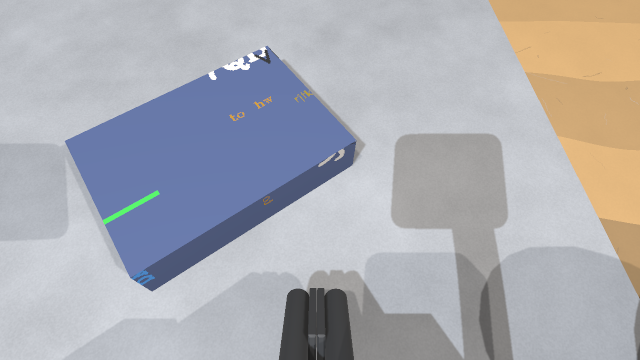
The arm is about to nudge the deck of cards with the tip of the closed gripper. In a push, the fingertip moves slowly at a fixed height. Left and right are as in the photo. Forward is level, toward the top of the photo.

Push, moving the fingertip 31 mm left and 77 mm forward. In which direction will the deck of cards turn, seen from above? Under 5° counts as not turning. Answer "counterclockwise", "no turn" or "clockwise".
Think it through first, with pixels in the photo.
The push goes from [316, 313] to [242, 120].
In the photo, it goes mostly up.
The center of mass is at [216, 153]. Projected to the push's height, it's at [214, 147].
The push's line passes right of the center of mass.
Pushing up, right of the center of mass, turns it counterclockwise.
Answer: counterclockwise

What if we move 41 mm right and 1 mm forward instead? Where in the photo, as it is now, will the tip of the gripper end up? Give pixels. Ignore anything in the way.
[445, 312]
